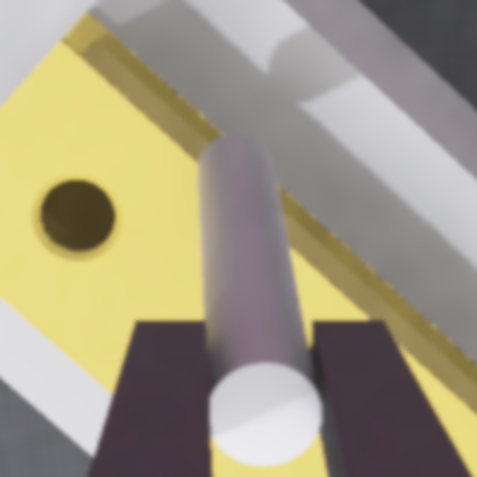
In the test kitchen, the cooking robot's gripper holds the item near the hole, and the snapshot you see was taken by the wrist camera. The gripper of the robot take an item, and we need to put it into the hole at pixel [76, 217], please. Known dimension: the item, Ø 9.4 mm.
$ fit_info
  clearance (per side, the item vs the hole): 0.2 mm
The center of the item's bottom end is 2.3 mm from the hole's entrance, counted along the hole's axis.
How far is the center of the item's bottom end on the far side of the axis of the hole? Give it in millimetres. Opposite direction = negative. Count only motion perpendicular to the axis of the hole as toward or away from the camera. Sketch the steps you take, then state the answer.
Tip at [235, 170], hole at [76, 217]
Gap along the axis ≈ 2.3 mm
Pushed straight in, it lands at [236, 166]
Its miss has a component of 96.6 px toward the camera
Scale that way ≈ 7.74 px/mm
Offset = 96.6 / 7.74 = 12.5 mm
Final answer: -12.5
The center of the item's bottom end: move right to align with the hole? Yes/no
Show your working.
Tip at [235, 170], hole at [76, 217]
Gap along the axis ≈ 2.3 mm
Pushed straight in, it lands at [236, 166]
Its miss has a component of 136.6 px right
Scale that way ≈ 8.03 px/mm
Offset = 136.6 / 8.03 = 17.0 mm
Final answer: No
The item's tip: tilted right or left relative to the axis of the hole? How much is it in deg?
5° left
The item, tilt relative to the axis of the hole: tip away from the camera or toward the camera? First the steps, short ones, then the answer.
Tip at [235, 170]
50 mm back along its center line: [255, 341]
If it were straight, that would be at [219, 302]
The difference has a component of 26.9 px away from the camera
At about 10.37 px/mm, that's 26.9 / 10.37 = 2.6 mm
Its back end leans asin(2.6 / 50) = 3° that way, so its tip points toward the camera
Final answer: Toward
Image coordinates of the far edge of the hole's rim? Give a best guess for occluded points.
[66, 253]
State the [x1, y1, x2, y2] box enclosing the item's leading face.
[197, 134, 273, 207]
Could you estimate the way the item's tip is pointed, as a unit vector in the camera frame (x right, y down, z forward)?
[0.00, -0.32, 0.95]
